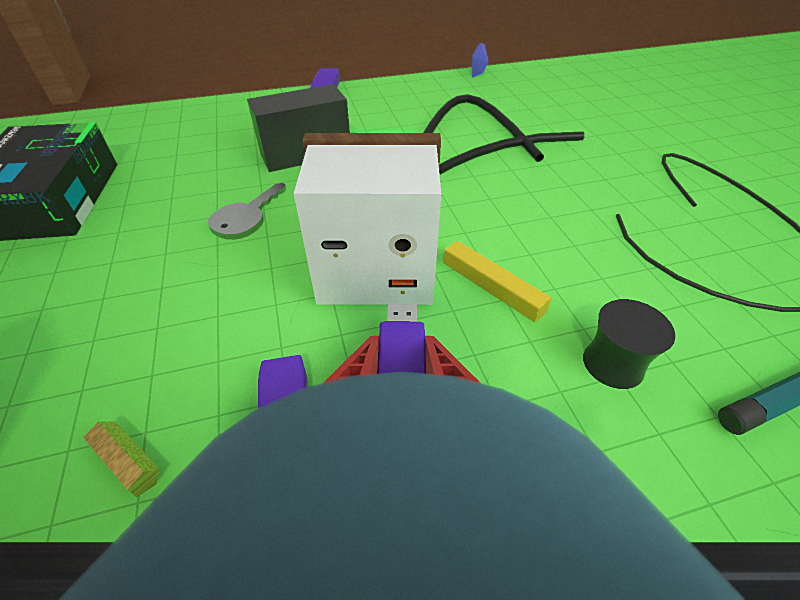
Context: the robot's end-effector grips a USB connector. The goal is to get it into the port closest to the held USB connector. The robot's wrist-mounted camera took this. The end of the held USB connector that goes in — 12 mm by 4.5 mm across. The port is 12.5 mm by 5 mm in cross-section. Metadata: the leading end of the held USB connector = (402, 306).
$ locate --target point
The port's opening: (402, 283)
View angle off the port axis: 45°
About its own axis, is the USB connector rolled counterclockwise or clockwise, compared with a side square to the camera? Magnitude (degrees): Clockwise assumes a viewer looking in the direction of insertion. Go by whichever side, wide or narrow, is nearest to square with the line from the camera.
0°
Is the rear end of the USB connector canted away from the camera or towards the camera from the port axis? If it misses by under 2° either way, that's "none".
none
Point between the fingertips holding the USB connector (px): (401, 350)
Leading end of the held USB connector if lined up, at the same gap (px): (402, 306)
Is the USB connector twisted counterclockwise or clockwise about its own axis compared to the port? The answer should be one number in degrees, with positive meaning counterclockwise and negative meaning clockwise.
0
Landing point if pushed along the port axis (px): (402, 283)
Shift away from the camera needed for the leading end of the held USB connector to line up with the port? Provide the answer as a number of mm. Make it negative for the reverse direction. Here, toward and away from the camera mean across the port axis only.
-0.1
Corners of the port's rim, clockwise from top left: (388, 279), (417, 279), (416, 287), (388, 287)
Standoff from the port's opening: 13.6 mm
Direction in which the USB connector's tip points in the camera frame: [0.01, -0.73, 0.68]
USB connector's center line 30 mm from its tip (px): (401, 366)
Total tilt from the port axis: 0°
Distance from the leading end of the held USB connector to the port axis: 0.2 mm
